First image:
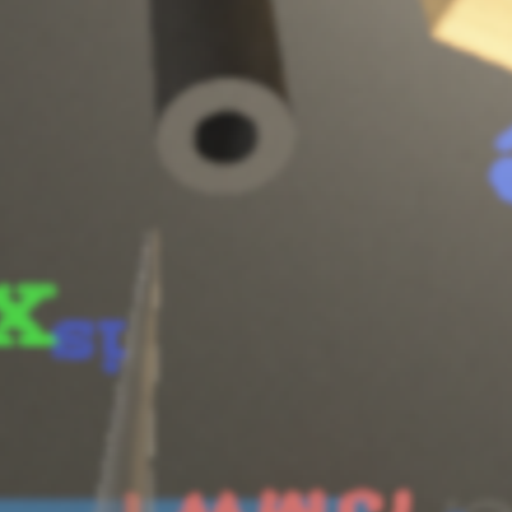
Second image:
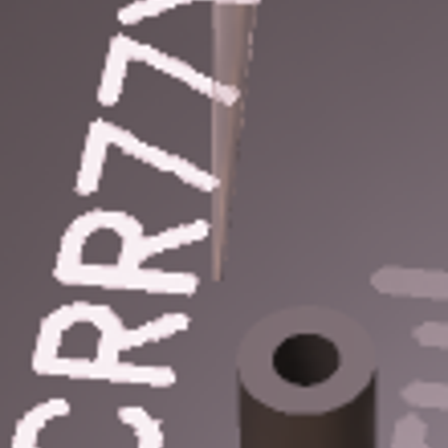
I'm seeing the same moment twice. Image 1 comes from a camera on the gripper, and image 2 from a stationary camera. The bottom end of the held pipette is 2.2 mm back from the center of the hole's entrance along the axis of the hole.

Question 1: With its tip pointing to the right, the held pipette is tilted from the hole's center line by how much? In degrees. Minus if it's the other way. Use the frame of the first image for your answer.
5

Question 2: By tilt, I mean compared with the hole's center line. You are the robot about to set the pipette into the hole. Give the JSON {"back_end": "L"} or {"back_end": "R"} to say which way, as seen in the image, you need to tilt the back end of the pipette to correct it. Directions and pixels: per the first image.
{"back_end": "R"}

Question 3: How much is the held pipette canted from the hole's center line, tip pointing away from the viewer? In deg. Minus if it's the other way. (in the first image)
4

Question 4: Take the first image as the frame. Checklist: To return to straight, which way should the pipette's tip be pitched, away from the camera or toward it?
The tip should be pitched 4° toward the camera.

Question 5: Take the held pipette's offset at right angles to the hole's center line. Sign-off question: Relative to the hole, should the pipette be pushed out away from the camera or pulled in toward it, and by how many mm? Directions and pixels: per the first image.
In toward the camera, 8.2 mm

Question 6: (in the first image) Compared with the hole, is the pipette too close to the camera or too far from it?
Too far
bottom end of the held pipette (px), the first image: (153, 235)
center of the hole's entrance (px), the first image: (225, 137)
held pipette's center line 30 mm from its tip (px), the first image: (129, 453)
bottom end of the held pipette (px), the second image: (217, 277)
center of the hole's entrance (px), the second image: (306, 359)
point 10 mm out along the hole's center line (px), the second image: (304, 284)
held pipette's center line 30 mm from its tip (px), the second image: (233, 23)
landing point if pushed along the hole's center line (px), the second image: (217, 294)
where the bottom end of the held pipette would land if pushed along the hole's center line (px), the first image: (152, 220)
